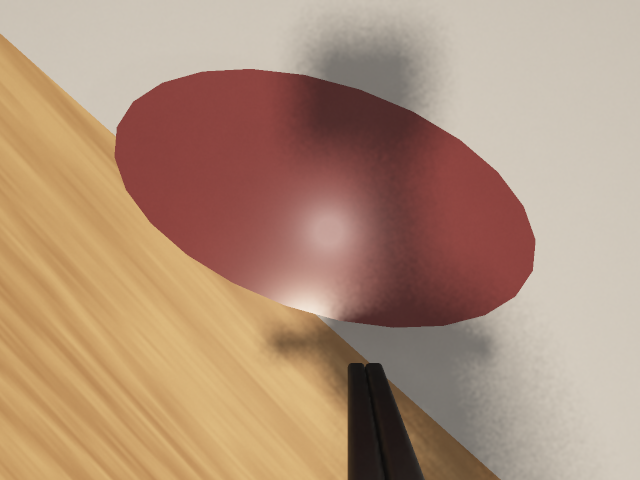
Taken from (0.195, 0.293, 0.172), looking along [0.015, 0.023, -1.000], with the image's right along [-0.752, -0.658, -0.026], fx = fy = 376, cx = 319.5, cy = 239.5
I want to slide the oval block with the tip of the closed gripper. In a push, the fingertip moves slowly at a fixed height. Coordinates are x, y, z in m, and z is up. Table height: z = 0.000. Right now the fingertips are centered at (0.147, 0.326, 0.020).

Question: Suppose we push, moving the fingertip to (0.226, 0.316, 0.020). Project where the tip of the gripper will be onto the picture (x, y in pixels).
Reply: (234, 227)

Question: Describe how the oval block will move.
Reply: It slides, and turns clockwise by about 20° (seen from above).

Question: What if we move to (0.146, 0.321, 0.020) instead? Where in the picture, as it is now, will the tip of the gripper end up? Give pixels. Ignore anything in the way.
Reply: (375, 369)

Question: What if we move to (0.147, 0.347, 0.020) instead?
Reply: (329, 414)
